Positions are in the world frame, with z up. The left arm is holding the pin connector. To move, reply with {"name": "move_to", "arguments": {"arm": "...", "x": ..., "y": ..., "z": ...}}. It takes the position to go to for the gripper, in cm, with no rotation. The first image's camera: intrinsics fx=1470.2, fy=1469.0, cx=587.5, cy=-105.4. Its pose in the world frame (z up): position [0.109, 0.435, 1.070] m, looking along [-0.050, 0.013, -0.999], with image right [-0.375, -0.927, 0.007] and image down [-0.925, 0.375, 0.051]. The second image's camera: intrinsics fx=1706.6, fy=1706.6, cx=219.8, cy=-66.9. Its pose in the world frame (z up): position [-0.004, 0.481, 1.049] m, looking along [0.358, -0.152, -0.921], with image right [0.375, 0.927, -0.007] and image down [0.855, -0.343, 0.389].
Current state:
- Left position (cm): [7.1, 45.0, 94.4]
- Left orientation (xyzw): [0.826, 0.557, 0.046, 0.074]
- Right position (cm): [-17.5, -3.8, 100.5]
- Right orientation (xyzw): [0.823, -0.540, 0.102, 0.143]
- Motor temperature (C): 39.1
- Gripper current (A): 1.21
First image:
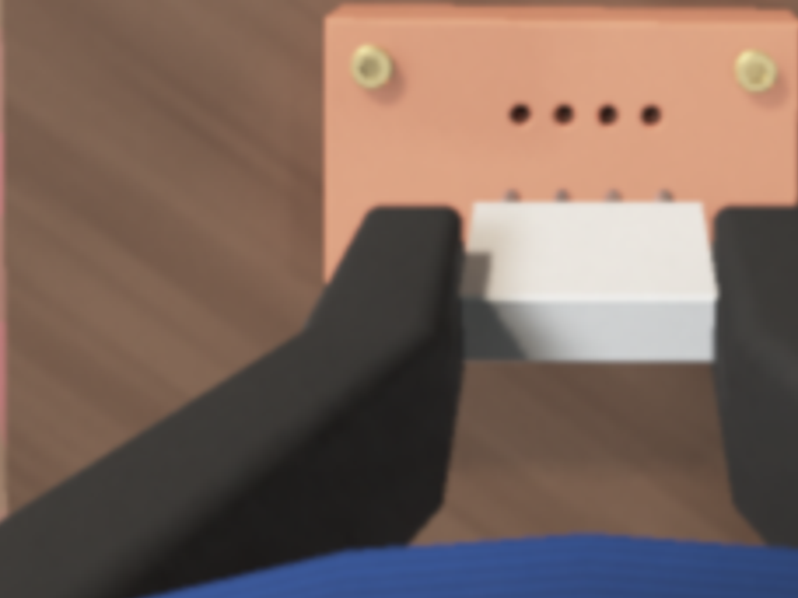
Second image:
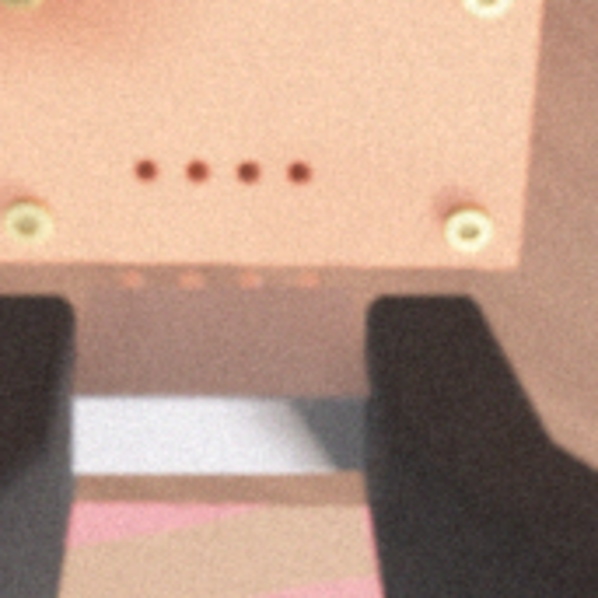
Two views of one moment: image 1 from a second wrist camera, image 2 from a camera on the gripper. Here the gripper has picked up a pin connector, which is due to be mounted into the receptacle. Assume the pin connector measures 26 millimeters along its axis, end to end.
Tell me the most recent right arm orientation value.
[0.823, -0.540, 0.102, 0.143]
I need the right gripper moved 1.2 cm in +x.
{"name": "move_to", "arguments": {"arm": "right", "x": -16.3, "y": -3.8, "z": 100.5}}
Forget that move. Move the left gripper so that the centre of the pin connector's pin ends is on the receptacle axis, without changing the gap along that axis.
{"name": "move_to", "arguments": {"arm": "left", "x": 7.4, "y": 44.9, "z": 94.4}}
